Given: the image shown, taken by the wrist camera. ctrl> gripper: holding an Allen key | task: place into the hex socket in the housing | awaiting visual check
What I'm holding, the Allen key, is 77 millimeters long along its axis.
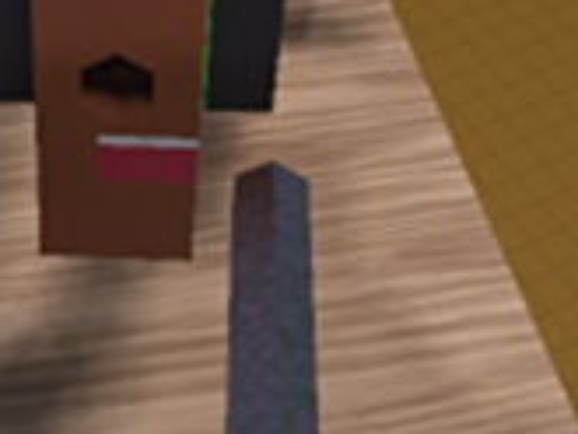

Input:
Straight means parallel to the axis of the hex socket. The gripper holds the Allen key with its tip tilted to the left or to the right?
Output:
The tip is tilted to the right.
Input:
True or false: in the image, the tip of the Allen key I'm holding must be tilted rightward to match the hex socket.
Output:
False
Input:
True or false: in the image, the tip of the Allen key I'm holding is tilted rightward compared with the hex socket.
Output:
True
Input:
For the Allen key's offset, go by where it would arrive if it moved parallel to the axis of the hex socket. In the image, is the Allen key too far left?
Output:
No
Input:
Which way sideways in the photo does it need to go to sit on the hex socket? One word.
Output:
left
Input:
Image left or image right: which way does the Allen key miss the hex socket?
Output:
Image right
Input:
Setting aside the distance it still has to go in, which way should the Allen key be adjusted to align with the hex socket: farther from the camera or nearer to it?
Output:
Nearer
